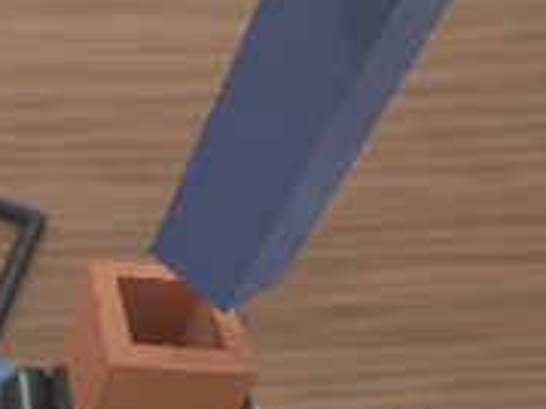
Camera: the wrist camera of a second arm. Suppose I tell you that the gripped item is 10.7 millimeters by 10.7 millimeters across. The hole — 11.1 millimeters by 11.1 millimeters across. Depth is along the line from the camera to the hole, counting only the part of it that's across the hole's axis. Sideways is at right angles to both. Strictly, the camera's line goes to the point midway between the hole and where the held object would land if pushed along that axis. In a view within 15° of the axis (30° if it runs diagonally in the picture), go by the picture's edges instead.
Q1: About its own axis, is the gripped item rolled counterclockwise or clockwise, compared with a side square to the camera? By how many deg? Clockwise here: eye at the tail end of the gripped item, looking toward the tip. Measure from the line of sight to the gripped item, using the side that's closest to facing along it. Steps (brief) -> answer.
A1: Across its tip, its midline runs from (177, 238) to (253, 298)
Square to the camera, that would run from (169, 246) to (261, 290)
So it's rolled about 22° clockwise
Answer: Clockwise, 22 degrees
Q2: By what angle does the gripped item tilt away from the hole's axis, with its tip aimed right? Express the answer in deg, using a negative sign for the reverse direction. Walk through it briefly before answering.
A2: Tip at (214, 267)
30 mm back along its center line: (333, 38)
If it were straight, that would be at (313, 36)
The difference has a component of 19.9 px right
At about 12.02 px/mm, that's 19.9 / 12.02 = 1.7 mm
Its tail end leans asin(1.7 / 30) = 3° that way, so its tip points left
Answer: -3
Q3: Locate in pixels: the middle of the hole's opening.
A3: (169, 311)
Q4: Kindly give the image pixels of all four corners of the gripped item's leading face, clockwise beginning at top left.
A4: (147, 254), (206, 224), (281, 281), (222, 316)
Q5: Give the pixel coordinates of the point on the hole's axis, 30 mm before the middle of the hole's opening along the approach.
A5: (250, 107)
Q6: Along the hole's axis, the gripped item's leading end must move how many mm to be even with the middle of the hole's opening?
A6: 8.6 mm
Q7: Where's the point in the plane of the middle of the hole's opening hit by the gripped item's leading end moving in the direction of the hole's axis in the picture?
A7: (192, 318)
